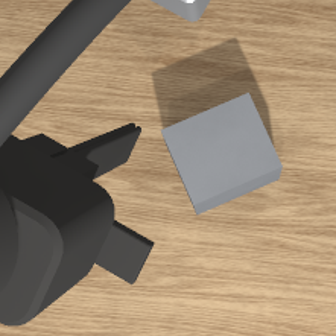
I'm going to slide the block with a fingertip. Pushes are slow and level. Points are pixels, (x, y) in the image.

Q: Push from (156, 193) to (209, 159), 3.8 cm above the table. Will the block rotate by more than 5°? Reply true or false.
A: false
